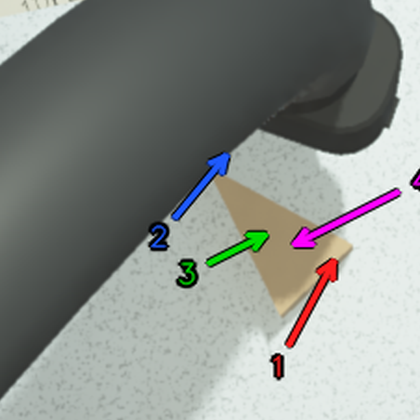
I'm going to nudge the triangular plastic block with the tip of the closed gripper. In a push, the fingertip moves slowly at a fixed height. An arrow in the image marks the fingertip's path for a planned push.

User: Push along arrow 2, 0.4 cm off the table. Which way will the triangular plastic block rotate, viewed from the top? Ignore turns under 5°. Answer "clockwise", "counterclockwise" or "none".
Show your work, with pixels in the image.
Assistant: The push goes from [175, 217] to [225, 156].
In the image, it goes mostly up.
The center of mass is at [280, 244].
The push's line passes left of the center of mass.
Pushing up, left of the center of mass, turns it clockwise.
Answer: clockwise
